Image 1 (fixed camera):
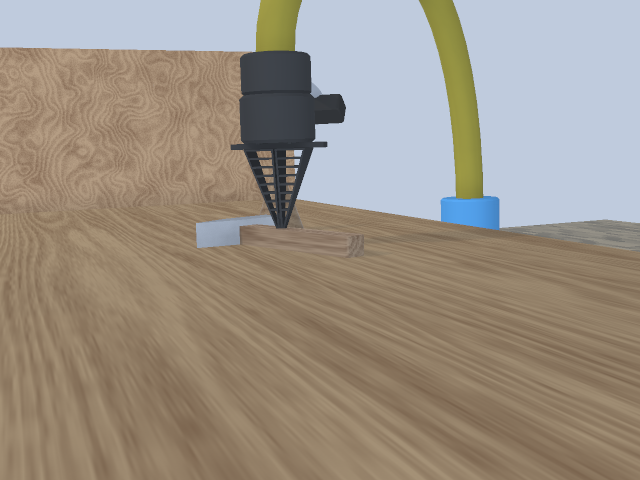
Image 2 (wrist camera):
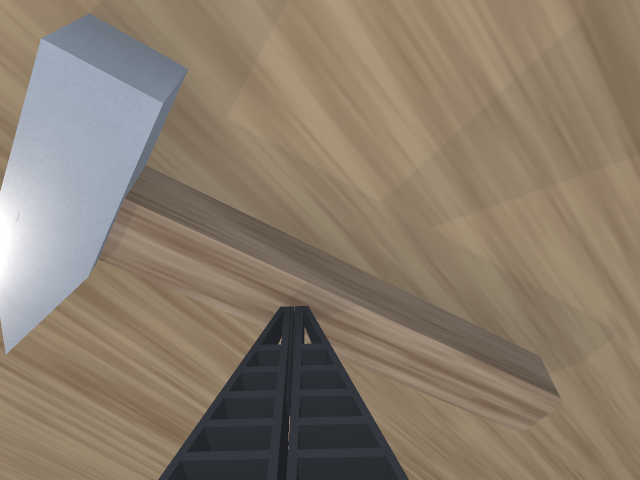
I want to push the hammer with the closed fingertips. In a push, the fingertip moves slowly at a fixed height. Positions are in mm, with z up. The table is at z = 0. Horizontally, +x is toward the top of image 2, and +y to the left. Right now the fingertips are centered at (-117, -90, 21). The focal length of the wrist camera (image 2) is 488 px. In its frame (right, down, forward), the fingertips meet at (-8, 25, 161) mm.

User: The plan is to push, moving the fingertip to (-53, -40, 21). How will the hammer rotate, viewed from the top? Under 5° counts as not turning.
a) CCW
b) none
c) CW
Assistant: a

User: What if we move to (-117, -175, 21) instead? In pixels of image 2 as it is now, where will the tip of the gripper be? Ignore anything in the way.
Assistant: (553, 313)

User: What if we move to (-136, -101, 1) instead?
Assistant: (327, 314)
